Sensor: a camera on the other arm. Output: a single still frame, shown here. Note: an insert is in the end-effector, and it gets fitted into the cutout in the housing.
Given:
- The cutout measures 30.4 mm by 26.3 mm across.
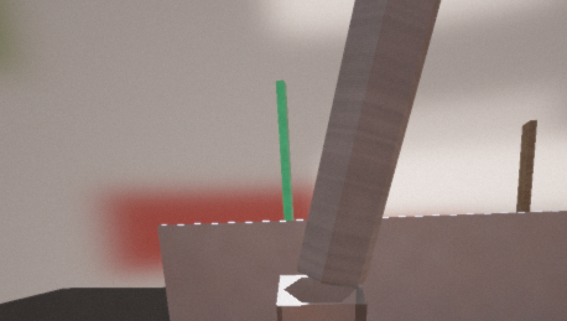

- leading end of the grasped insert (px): (331, 278)
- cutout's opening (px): (320, 288)
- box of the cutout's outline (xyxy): [285, 276, 355, 302]
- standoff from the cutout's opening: 4 mm
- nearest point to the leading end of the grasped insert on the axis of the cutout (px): (320, 279)
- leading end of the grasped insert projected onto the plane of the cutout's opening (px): (331, 287)

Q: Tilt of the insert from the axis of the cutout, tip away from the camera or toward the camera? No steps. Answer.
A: toward

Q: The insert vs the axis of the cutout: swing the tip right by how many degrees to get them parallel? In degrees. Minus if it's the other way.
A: +12.7

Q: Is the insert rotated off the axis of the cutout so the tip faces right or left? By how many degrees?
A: left, 12.7°

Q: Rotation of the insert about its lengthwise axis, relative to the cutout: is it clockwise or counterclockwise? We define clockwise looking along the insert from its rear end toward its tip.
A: counterclockwise

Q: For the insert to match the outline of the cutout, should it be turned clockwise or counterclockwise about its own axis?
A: clockwise

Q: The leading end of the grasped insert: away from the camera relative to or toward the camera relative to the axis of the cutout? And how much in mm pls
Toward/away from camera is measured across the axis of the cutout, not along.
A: away, 1 mm

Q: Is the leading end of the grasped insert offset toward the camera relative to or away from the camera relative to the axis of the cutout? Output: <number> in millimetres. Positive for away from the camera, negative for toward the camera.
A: +1
